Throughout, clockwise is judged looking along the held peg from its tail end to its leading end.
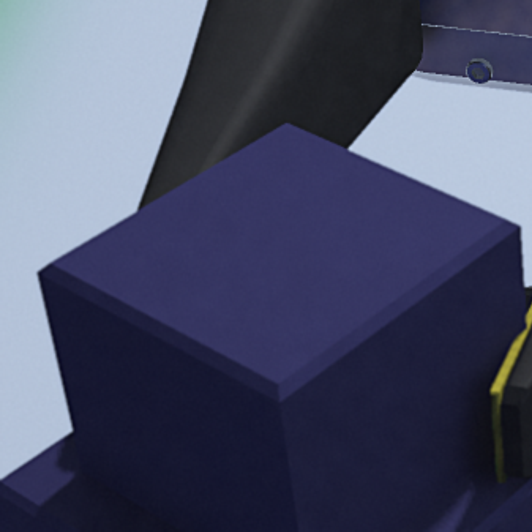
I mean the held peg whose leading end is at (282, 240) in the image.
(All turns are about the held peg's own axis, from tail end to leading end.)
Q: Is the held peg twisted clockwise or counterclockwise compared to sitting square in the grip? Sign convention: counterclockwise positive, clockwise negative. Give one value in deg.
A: 23
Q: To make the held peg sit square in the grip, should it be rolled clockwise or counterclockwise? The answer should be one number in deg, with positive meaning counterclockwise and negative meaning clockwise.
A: -23
